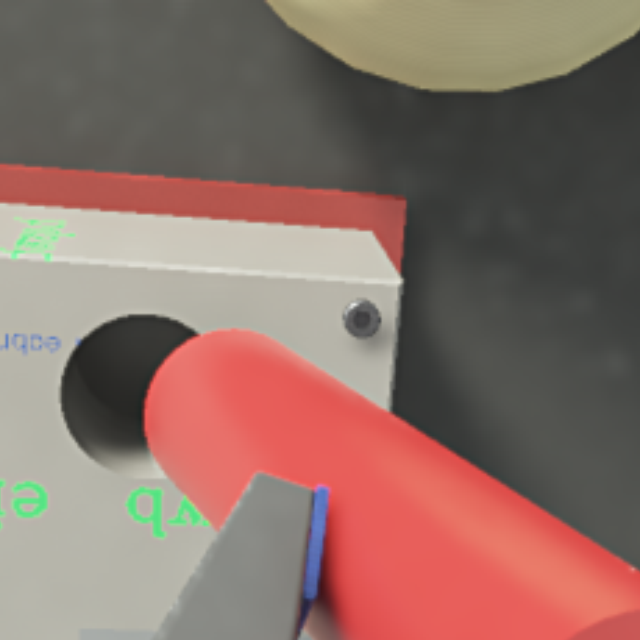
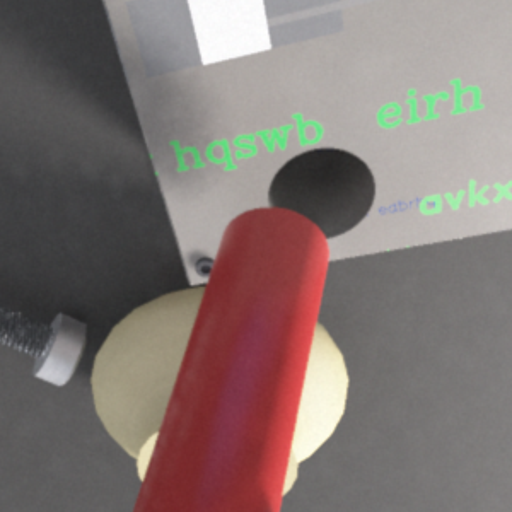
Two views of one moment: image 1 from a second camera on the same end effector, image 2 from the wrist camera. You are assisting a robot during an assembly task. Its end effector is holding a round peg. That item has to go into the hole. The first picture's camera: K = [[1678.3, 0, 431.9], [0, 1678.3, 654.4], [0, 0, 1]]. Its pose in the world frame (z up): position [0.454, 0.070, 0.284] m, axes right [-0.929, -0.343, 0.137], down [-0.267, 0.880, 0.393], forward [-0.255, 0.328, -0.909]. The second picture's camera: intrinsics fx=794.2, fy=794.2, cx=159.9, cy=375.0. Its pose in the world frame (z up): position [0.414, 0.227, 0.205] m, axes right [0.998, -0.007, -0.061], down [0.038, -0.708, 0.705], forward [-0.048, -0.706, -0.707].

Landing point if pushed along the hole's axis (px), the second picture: (271, 212)
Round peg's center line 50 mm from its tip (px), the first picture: (348, 516)
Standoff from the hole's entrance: 14.7 mm
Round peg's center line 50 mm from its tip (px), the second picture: (226, 435)
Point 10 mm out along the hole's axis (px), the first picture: (144, 416)
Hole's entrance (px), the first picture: (146, 398)
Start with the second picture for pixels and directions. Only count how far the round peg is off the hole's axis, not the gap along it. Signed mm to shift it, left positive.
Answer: -11.4 mm
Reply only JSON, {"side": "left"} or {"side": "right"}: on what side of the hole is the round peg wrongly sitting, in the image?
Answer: {"side": "left"}
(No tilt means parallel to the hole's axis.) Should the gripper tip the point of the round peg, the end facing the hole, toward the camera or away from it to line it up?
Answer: Away from it
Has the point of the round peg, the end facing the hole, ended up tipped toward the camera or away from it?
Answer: Toward the camera
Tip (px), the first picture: (231, 416)
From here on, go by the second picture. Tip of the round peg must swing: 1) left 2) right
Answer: 1
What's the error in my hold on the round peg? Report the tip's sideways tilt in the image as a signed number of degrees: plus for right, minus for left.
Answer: 13°
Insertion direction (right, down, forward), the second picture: [0.06, -0.71, 0.71]
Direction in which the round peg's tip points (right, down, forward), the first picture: [-0.36, -0.34, 0.87]
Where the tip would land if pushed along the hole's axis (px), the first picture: (228, 389)
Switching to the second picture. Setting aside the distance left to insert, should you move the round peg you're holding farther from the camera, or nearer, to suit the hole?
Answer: Nearer
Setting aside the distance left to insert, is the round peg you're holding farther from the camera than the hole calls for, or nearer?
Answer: Farther
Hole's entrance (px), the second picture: (321, 195)
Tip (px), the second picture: (274, 250)
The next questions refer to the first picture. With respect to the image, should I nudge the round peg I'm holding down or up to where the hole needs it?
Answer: down
